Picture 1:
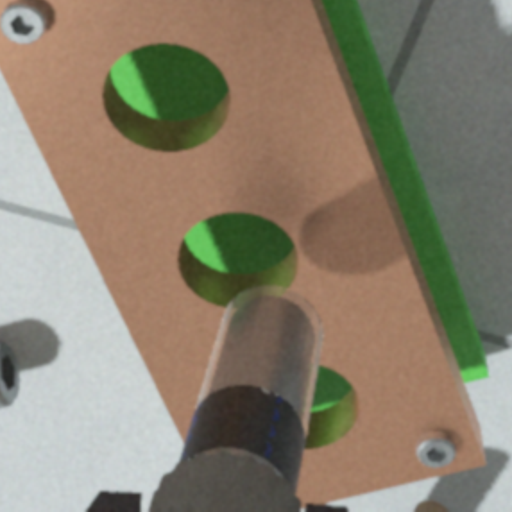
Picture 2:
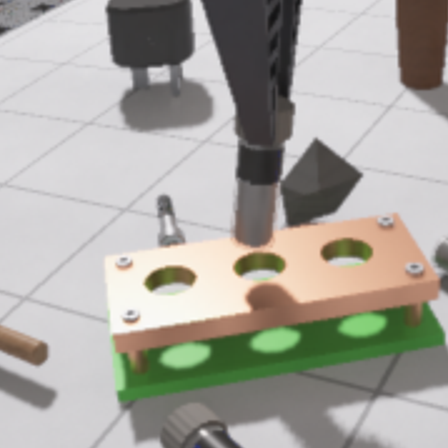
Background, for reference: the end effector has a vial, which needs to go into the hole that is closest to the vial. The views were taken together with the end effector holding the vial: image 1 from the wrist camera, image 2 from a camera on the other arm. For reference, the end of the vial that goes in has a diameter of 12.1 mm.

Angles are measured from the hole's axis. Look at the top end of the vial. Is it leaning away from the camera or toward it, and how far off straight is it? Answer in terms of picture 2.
Away from the camera, 4.9 degrees

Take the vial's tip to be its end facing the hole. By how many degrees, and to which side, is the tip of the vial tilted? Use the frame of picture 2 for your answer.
8.6° to the left

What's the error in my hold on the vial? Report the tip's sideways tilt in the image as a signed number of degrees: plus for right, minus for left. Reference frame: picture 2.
-8.6°

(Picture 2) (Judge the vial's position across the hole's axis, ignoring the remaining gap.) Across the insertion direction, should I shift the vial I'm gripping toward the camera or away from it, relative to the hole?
I should shift it away from the camera.

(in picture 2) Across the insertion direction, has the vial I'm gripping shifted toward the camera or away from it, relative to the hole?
It has shifted toward the camera.

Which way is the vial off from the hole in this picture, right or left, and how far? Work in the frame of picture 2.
Left, 1.4 mm

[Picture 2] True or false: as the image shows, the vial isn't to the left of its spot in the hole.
False
